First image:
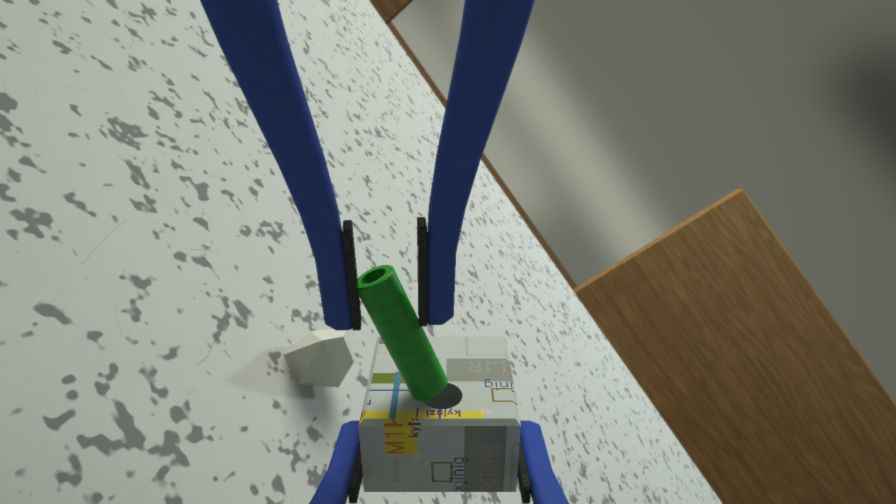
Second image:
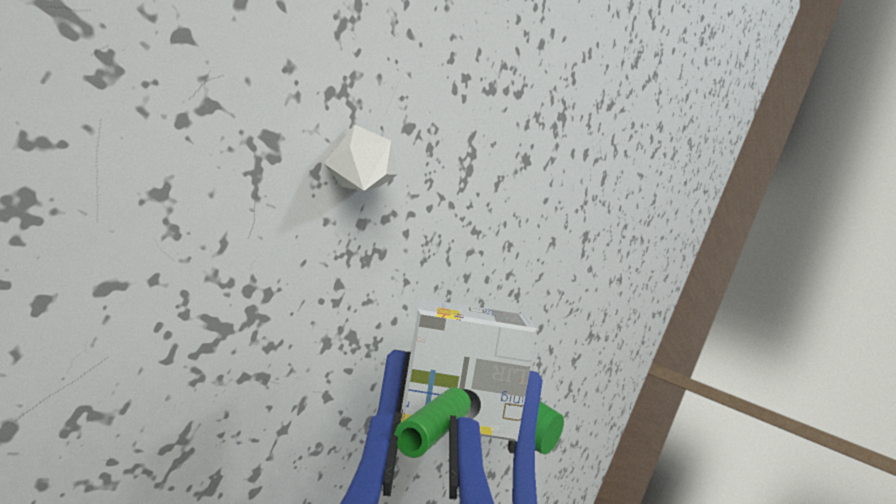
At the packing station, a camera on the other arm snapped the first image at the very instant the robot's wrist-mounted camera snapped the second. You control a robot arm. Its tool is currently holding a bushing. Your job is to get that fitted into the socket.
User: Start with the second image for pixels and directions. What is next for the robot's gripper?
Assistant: Swing the bushing's back end 20.9° to the right and 5.1° away from the viewer, pivoting on its tip. Move the bushing 2.4 mm to the right and 1.4 mm away from the viewer. Then guide it straight in.
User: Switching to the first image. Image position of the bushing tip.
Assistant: x=429, y=386
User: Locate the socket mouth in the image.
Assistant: x=441, y=395
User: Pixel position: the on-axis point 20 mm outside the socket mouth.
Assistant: x=441, y=316
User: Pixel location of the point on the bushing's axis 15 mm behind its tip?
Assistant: x=402, y=332
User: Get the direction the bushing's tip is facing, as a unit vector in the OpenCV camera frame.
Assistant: [0.37, 0.84, 0.39]
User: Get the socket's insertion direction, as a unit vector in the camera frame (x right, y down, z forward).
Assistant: [0.00, 0.91, 0.42]
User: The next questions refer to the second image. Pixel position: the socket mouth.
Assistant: x=464, y=405
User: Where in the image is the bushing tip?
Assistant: x=455, y=402
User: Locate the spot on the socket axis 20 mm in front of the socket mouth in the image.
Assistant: x=467, y=434
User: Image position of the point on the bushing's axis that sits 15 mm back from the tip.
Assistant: x=435, y=419
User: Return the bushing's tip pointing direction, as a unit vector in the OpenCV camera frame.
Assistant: [0.36, -0.02, 0.93]
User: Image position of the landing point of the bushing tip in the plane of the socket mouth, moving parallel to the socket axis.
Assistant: x=455, y=400
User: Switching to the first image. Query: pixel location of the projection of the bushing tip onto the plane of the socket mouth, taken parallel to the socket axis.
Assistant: x=429, y=392
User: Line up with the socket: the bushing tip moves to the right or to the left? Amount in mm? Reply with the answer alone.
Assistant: 2.7 mm right
